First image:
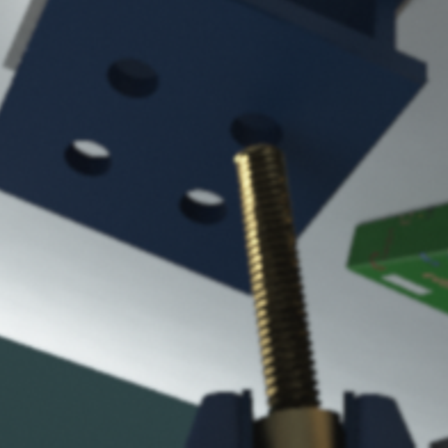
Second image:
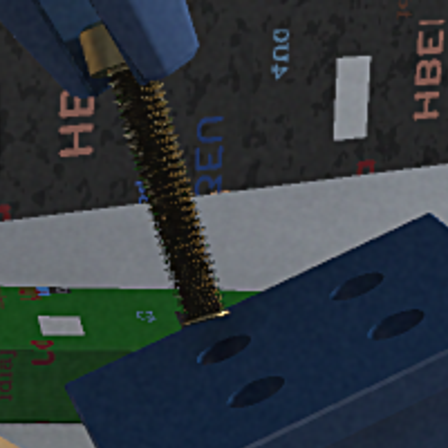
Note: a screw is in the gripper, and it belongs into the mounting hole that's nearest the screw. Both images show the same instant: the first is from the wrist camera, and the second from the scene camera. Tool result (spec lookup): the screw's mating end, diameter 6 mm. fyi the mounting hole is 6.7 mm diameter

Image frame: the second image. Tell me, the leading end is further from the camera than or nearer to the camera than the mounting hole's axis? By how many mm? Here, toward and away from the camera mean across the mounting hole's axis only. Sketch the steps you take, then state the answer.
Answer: The second image: leading end at (206, 320), mounting hole at (224, 349)
The first image: leading end at (259, 154), mounting hole at (256, 132)
Let g be the gap along the axis, d the offset away from the second image's camera, and s the offset to the right in the second image
s ≈ -0.5 mm
In the second image it looks 3.8 mm out along the axis: 0.95 g + 0.33 d = 3.8
In the first image it looks 0.8 mm across the axis (right is positive): 0.92 d - 0.4 s = 0.8
Solving: g = 3.8 mm, d = 0.7 mm
Answer: Further, 0.7 mm

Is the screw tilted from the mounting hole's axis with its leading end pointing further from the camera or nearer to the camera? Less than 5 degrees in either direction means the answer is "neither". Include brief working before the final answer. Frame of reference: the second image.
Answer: If it were straight, the screw would be seen about 72° from end-on
It's seen about 92° from end-on
Its rear end leans 92 - 72 = 20° further from the camera, so its leading end points nearer to the camera
Answer: Nearer

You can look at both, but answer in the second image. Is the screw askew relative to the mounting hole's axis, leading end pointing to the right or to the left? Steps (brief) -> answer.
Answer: Leading end at (206, 320)
20 mm back along its center line: (155, 150)
If it were straight, that would be at (132, 163)
The difference has a component of 27.1 px to the right
At about 9.0 px/mm, that's 27.1 / 9.0 = 3.0 mm
Its rear end leans asin(3.0 / 20) = 9° that way, so its leading end points to the left
Answer: Left
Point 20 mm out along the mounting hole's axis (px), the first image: (237, 265)
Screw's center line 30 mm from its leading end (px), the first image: (296, 423)
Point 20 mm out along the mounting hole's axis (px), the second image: (151, 193)
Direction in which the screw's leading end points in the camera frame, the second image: [0.27, 0.96, 0.11]
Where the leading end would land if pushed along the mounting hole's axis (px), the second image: (219, 349)
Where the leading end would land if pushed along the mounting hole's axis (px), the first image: (262, 132)

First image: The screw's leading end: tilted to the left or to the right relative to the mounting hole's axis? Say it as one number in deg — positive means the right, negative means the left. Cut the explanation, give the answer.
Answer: -14

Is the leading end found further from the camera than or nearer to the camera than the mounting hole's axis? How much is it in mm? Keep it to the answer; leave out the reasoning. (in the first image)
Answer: Nearer, 0.1 mm
